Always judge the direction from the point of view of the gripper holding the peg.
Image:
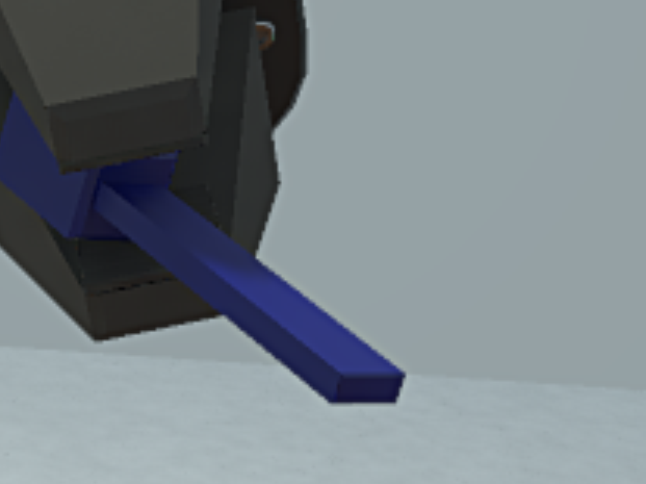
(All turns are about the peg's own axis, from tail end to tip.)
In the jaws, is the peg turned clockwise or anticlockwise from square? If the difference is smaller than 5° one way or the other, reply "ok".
anticlockwise

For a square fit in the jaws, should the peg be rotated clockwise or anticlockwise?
clockwise
